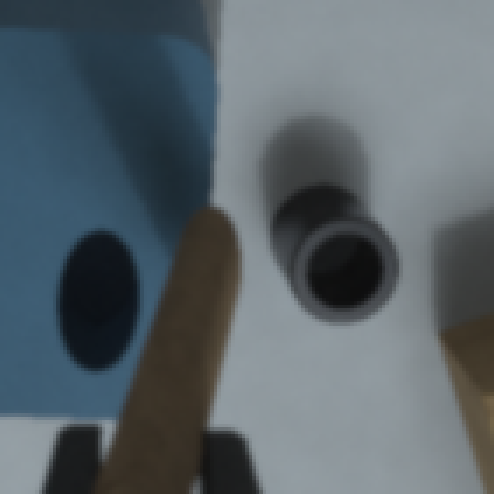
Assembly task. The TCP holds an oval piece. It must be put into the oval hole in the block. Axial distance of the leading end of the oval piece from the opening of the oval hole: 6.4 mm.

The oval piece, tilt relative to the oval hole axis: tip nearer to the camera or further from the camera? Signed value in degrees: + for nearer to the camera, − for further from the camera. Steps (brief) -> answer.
If it were straight, the oval piece would be seen about 18° from end-on
It's seen about 17° from end-on
Its tail end leans 18 - 17 = 1° nearer to the camera, so its tip points further from the camera
Answer: -1
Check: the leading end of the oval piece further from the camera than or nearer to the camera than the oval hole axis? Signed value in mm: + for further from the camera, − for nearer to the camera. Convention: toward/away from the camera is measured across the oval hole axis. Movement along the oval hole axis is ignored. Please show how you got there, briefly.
Tip at (208, 269), oval hole at (98, 301)
Gap along the axis ≈ 6.4 mm
Pushed straight in, it lands at (206, 252)
Its miss has a component of 44.6 px nearer to the camera
Scale that way ≈ 8.4 px/mm
Offset = 44.6 / 8.4 = 5.3 mm
Answer: -5.3
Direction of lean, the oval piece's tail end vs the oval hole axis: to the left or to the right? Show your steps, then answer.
Tip at (208, 269)
50 mm back along its center line: (163, 428)
If it were straight, that would be at (229, 439)
The difference has a component of 65.2 px to the left
At about 11.12 px/mm, that's 65.2 / 11.12 = 5.9 mm
Its tail end leans asin(5.9 / 50) = 7° that way, so its tip points to the right
Answer: left
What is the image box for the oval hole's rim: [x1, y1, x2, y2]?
[56, 230, 140, 371]
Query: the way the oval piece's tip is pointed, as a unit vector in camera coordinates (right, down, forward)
[0.09, -0.12, 0.99]
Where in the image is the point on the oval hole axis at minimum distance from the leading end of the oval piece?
(97, 319)
